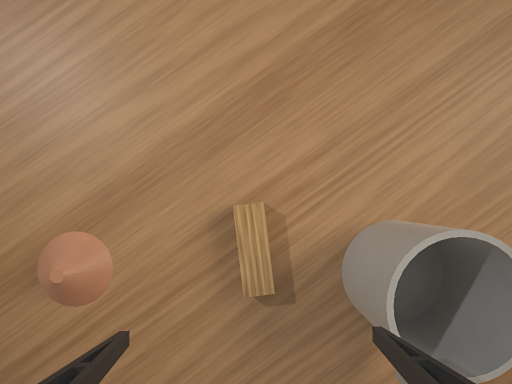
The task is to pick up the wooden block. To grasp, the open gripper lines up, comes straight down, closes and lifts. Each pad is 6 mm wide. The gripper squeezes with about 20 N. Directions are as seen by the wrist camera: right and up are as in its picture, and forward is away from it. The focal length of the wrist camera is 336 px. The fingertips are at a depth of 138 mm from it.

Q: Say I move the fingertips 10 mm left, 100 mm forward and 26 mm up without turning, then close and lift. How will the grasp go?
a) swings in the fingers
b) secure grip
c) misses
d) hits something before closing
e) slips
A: b

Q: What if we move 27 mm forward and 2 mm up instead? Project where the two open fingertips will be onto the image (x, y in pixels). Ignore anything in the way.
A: (150, 309) and (353, 305)

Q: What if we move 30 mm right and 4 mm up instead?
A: (201, 328) and (443, 323)

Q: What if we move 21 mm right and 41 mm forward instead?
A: (197, 304) and (384, 301)

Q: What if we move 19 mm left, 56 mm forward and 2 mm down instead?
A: (133, 299) and (306, 296)

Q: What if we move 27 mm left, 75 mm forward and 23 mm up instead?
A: (130, 250) and (288, 248)

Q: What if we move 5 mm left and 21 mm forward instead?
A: (134, 319) and (346, 315)
